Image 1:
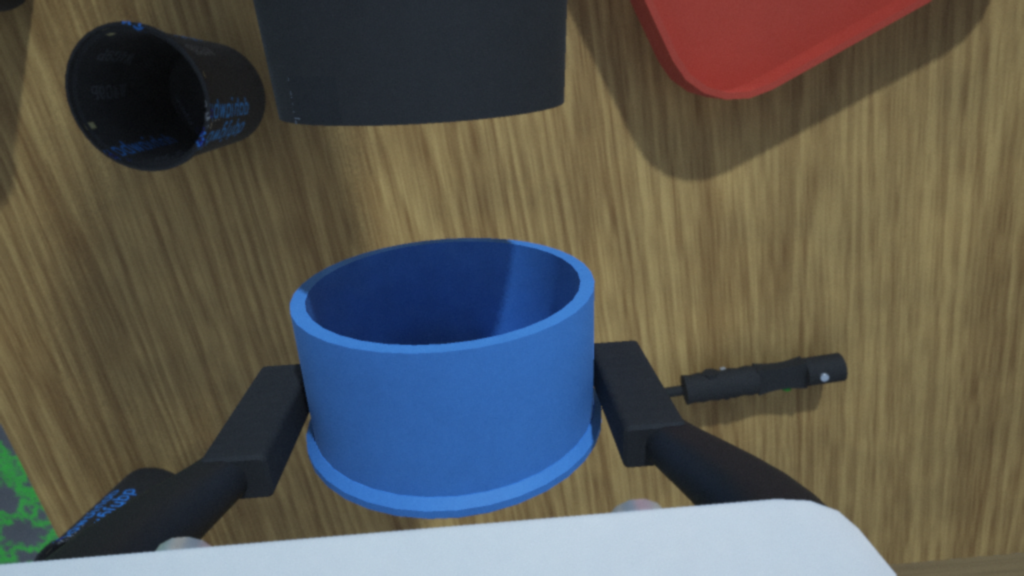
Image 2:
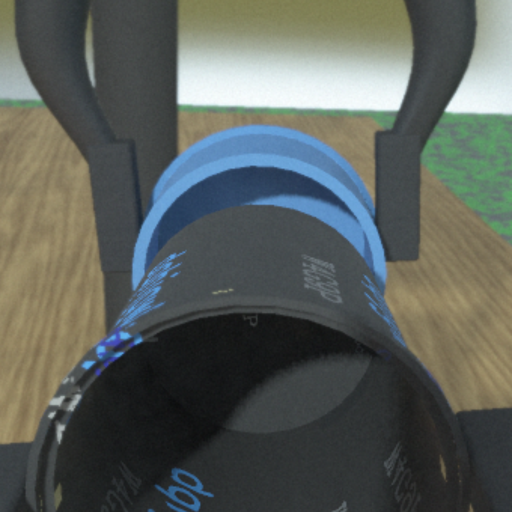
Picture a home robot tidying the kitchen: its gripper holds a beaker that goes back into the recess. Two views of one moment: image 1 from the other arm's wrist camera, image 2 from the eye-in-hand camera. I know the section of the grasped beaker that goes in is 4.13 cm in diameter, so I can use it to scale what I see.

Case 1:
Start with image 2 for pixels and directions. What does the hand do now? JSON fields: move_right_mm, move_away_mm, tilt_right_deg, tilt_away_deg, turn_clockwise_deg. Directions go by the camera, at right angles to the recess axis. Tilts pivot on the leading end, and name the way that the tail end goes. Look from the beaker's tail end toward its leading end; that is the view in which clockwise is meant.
{"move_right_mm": -0.4, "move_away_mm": 1.4, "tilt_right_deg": 0, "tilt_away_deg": 0, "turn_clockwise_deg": 0}
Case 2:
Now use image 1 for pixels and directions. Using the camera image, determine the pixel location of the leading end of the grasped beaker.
(425, 107)
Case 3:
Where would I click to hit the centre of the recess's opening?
(445, 282)
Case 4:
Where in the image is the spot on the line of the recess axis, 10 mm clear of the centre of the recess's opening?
(439, 225)
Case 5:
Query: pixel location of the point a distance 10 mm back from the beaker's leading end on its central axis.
(418, 34)
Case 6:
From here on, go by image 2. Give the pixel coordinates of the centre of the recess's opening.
(260, 280)
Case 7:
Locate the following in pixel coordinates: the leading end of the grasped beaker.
(260, 325)
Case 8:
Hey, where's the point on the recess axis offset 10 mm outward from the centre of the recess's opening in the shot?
(259, 296)
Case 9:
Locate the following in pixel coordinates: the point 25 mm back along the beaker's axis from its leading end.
(257, 387)
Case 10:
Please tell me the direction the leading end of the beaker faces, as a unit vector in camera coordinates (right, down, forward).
[-0.06, -0.35, 0.94]
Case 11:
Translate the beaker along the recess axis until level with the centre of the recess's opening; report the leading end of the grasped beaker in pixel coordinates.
(262, 273)
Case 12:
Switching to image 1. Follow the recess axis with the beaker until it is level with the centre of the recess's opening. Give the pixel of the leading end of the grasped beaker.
(441, 285)
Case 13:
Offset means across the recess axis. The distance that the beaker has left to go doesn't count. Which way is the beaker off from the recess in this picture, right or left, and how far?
Left, 1 mm
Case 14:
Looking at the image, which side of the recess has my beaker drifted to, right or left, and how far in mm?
Left, 1 mm
